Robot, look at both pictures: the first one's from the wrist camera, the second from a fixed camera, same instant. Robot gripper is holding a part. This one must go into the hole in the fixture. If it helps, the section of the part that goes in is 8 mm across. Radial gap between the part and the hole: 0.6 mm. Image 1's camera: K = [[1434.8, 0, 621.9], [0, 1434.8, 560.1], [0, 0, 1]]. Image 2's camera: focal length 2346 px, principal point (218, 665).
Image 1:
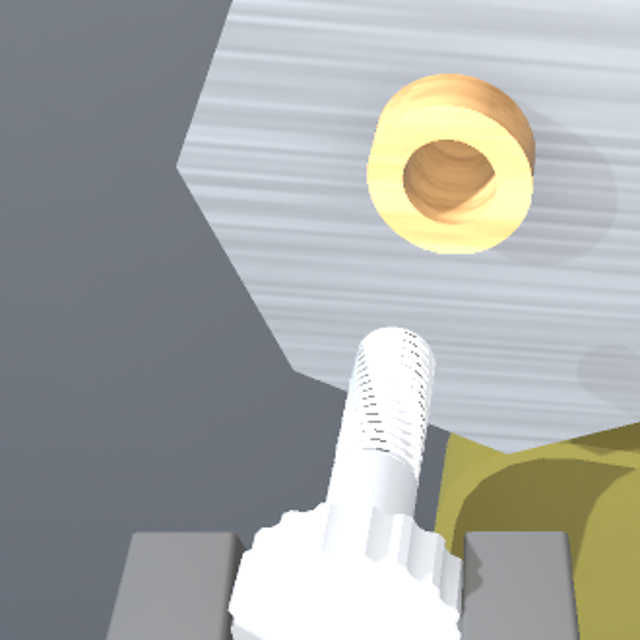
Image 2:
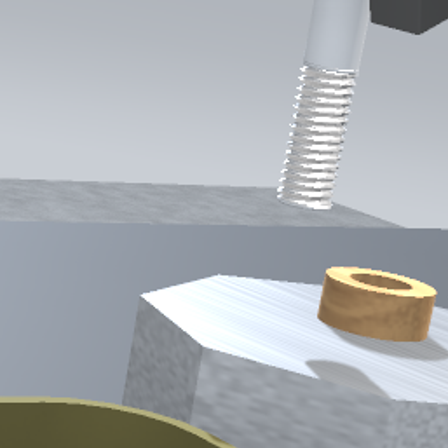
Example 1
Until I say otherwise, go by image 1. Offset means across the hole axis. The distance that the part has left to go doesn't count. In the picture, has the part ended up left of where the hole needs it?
Yes
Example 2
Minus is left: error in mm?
-2.2 mm
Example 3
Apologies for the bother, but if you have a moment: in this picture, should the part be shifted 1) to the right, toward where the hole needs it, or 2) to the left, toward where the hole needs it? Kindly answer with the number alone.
1
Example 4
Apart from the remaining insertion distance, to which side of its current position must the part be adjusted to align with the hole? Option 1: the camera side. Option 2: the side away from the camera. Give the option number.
1
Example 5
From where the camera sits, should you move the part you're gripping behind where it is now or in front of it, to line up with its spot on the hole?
In front
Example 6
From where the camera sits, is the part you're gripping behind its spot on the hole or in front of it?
Behind
